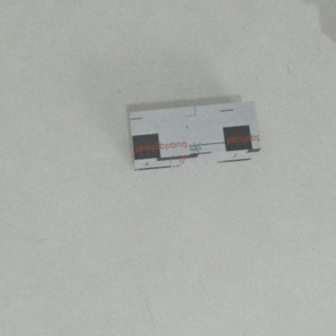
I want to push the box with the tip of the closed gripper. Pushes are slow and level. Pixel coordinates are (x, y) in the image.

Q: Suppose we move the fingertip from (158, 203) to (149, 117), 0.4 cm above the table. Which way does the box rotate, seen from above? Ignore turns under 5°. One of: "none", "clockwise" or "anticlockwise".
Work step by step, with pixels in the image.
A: In the image, it goes mostly up.
The center of mass is at (192, 136). Projected to the push's height, it's at (190, 141).
The push's line passes left of the center of mass.
Pushing up, left of the center of mass, turns it clockwise.
Answer: clockwise
